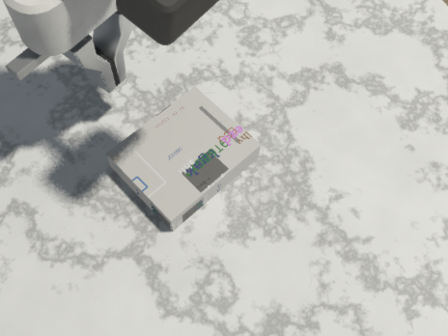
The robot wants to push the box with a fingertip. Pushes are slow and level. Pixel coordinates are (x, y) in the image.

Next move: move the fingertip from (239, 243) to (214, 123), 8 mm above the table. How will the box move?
It slides, and turns counterclockwise by about 40° (seen from above).
